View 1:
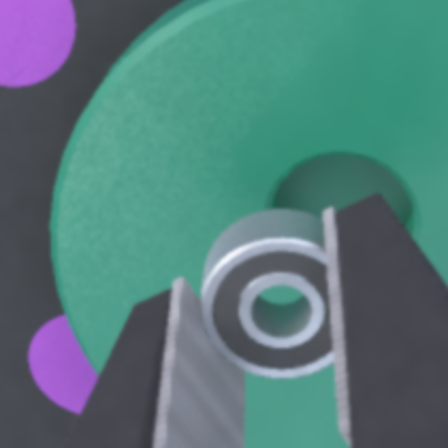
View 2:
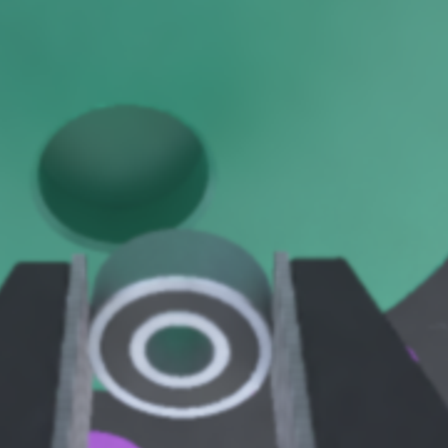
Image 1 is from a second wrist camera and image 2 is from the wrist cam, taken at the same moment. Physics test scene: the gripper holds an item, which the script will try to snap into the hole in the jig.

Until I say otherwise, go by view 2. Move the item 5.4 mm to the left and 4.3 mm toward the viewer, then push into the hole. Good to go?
No. Swing the item's rear end 6° to the right, pivoting on its leading end. Then make that move, and guide it straight in.
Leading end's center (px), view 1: x=281, y=278
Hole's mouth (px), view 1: x=341, y=223
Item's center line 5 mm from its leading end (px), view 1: x=281, y=298
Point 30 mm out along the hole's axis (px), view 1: x=327, y=341
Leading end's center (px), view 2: x=181, y=300
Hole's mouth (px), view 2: x=123, y=181
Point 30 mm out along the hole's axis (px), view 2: x=135, y=355
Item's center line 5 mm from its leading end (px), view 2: x=180, y=330
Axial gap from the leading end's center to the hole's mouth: 17.4 mm
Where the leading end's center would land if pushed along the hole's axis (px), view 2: x=171, y=205
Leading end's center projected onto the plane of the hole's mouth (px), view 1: x=293, y=215
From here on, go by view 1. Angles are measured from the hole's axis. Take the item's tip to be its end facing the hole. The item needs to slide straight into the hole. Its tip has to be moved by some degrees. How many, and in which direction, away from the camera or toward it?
2 degrees, toward the camera.
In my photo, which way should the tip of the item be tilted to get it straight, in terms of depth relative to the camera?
Toward the camera
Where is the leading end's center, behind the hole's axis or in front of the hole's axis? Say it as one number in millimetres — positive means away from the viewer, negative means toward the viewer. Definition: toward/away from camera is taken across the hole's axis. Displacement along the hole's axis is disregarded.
0.0
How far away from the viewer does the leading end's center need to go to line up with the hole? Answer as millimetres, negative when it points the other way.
0.0
